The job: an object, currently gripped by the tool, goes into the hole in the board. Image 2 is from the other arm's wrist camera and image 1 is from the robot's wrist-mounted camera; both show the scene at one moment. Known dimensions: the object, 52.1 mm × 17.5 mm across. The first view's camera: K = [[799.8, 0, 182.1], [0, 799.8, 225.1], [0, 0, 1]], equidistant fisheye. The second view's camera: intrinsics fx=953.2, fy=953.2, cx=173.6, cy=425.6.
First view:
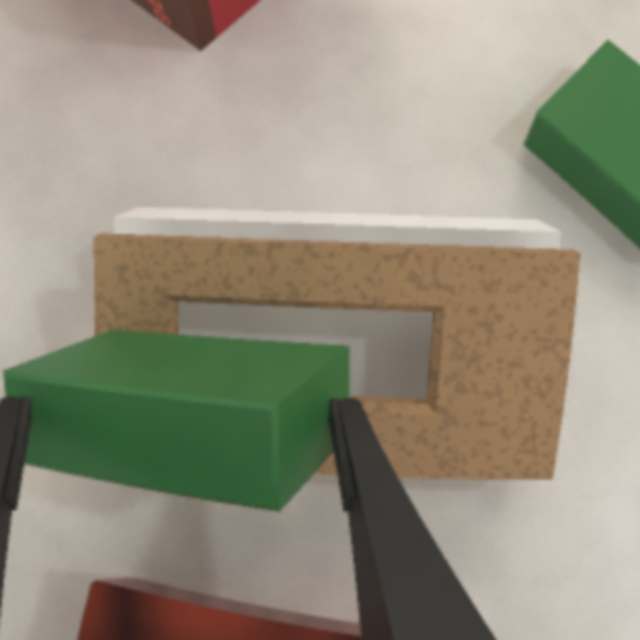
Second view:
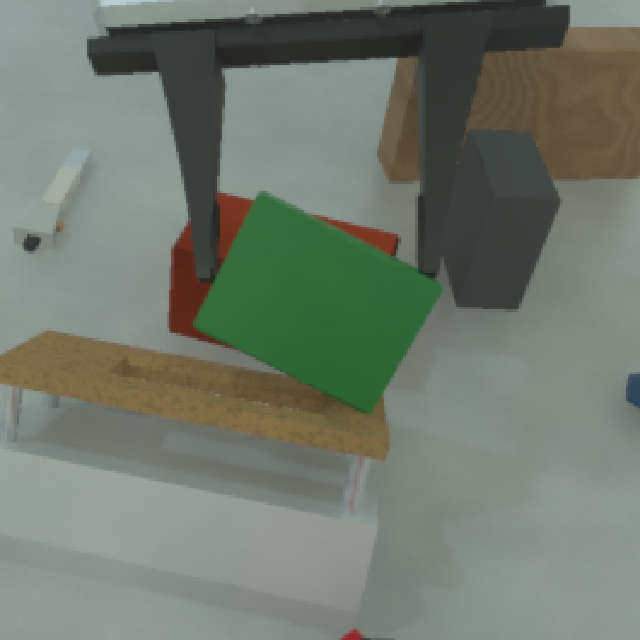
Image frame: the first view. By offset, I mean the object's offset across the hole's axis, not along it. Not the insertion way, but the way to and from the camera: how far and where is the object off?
7 mm too far from the camera
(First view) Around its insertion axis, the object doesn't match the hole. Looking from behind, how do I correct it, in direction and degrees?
Clockwise by 3.7°
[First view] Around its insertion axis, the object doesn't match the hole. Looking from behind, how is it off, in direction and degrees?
Counter-clockwise by 3.7°
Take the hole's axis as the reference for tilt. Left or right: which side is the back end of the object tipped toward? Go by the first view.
Left
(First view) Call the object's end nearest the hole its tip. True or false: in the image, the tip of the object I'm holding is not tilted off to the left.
True
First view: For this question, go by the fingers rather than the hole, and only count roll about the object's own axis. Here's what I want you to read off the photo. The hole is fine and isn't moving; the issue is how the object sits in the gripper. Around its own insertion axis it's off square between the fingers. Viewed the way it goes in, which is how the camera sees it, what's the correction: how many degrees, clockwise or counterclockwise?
3.4 degrees clockwise
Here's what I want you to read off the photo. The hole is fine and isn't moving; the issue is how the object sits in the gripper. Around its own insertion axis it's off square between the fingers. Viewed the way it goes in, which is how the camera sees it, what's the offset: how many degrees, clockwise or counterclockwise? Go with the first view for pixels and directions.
3.4 degrees counterclockwise
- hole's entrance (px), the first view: (302, 356)
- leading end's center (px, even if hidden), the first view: (226, 378)
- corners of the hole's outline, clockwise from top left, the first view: (173, 303), (436, 314), (428, 406), (173, 393)
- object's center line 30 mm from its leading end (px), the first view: (151, 424)
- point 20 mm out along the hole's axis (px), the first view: (296, 386)
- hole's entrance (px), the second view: (220, 384)
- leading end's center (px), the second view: (280, 364)
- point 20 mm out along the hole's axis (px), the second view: (233, 311)
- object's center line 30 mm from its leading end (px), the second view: (334, 264)
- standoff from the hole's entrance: 8 mm
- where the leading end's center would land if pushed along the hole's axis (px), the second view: (275, 392)
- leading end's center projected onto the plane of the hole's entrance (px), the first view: (231, 367)
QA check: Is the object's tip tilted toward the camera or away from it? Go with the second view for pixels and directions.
The tip is tilted 1.6° away from the camera.
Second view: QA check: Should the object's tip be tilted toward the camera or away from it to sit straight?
The tip should be tilted 1.6° toward the camera.
